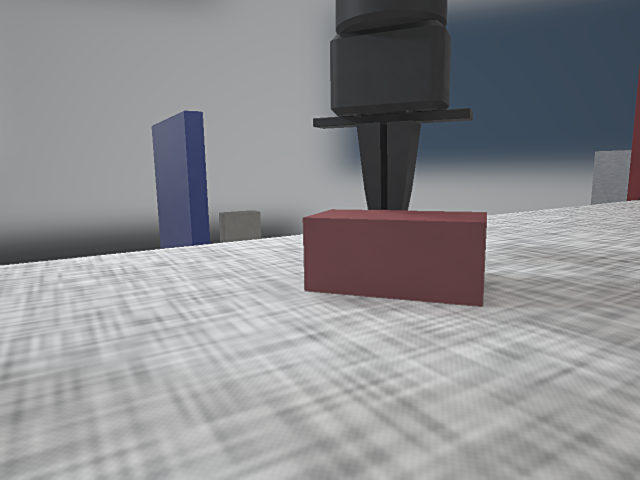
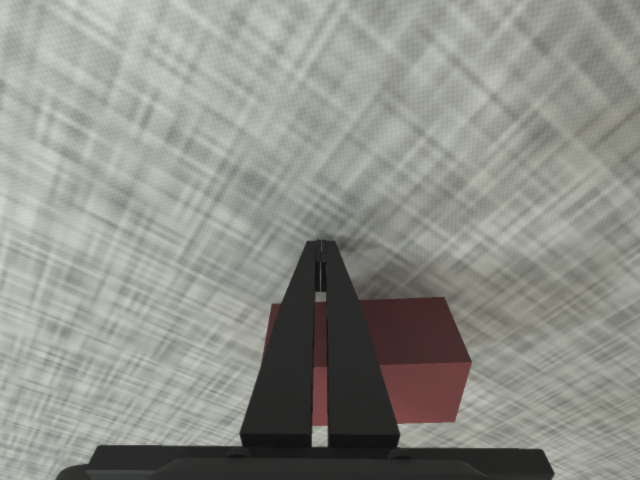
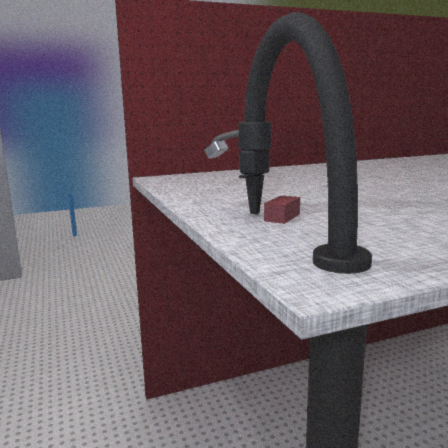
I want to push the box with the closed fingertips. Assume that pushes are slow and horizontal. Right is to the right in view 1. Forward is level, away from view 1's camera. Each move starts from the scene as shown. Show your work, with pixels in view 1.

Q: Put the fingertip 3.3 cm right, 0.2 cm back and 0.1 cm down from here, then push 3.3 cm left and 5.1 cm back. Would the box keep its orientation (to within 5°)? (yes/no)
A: Center of mass: [396, 251]
Path: [436, 255] to [402, 273]
The line of the push goes through the center of mass.
That leaves almost no lever to turn it.
Answer: yes

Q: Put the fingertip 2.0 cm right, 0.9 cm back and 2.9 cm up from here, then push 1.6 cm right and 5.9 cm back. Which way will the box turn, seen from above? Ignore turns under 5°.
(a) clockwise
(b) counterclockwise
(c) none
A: Center of mass: [396, 251]
Path: [421, 213] to [476, 223]
Looking along the push, its line passes 3.8 cm left of the center of mass.
Pushing on the left turns it clockwise.
Answer: a

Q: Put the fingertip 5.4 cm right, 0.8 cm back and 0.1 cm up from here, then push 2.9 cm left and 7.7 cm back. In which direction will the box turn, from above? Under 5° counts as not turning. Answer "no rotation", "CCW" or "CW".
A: Center of mass: [396, 251]
Path: [470, 253] to [464, 283]
Looking along the push, its line passes 3.7 cm left of the center of mass.
Pushing on the left turns it clockwise.
Answer: CW

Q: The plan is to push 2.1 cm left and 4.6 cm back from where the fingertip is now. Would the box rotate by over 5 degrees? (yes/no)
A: Center of mass: [396, 251]
Path: [388, 253] to [365, 269]
Looking along the push, its line passes 2.1 cm right of the center of mass.
Pushing on the right turns it counterclockwise.
Answer: yes

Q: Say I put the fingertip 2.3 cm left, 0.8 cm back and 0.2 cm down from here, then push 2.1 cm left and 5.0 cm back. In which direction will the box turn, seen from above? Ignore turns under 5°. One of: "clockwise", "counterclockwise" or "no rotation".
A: Center of mass: [396, 251]
Path: [356, 259] to [325, 278]
Looking along the push, its line passes 3.8 cm right of the center of mass.
Pushing on the right turns it counterclockwise.
Answer: counterclockwise

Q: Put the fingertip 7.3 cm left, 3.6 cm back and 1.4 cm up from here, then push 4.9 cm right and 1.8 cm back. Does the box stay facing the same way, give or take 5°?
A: Center of mass: [396, 251]
Path: [277, 244] to [359, 248]
Looking along the push, its line passes 0.1 cm left of the center of mass.
That leaves almost no lever to turn it.
Answer: Yes

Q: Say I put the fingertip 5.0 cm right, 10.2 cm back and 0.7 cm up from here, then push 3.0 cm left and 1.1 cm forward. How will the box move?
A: Center of mass: [396, 251]
Path: [528, 278] to [456, 274]
Looking along the push, its line passes 1.9 cm left of the center of mass.
Pushing on the left turns it clockwise.
Answer: It slides, and turns clockwise by about 10° (seen from above).
